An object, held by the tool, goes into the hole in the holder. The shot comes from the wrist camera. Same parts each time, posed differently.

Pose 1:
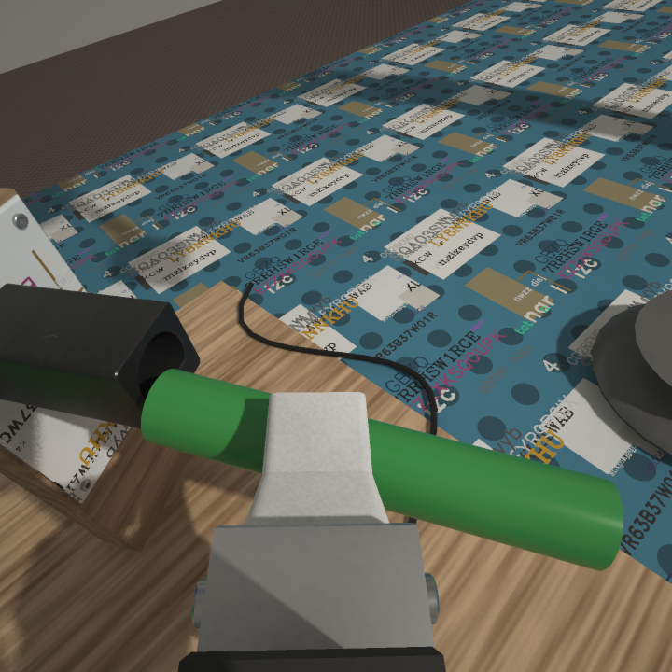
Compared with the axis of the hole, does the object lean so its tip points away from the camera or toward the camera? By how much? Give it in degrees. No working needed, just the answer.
Toward, 7°
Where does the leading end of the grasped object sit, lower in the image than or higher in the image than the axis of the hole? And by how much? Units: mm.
Lower, 10 mm
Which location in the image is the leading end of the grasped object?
[163, 405]
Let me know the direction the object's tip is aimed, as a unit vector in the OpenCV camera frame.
[-0.96, -0.22, 0.16]

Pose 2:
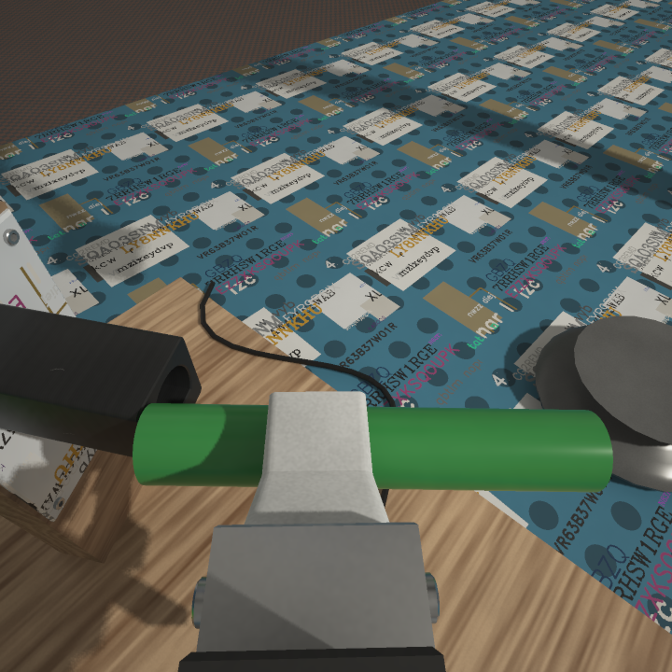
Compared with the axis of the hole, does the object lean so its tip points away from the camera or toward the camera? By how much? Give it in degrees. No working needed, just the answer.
Toward, 4°
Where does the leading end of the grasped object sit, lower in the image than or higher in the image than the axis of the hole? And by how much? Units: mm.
Lower, 11 mm
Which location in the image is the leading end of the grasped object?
[150, 443]
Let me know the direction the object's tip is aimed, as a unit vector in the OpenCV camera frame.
[-1.00, -0.02, 0.00]

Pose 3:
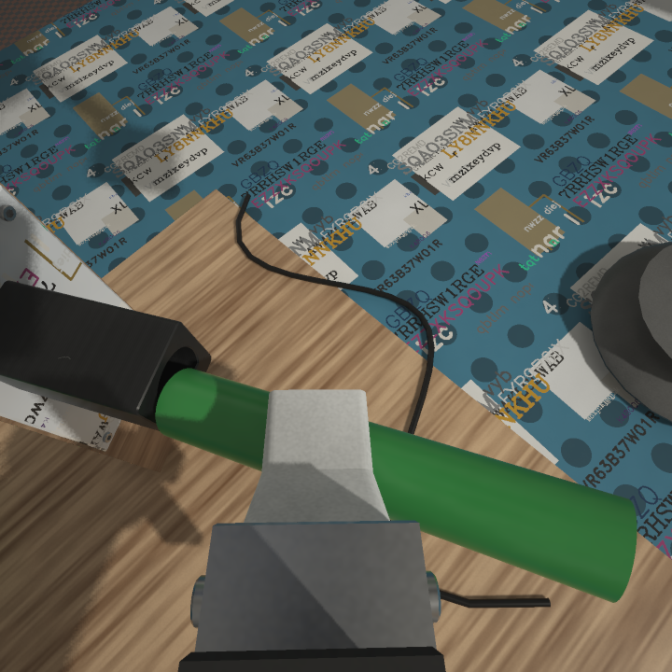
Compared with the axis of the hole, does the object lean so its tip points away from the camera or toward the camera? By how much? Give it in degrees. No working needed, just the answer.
Away, 9°
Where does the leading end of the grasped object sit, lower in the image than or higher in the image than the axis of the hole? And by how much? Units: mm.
Lower, 5 mm
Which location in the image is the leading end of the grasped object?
[181, 402]
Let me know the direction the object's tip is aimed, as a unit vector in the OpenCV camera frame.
[-0.91, -0.22, 0.35]
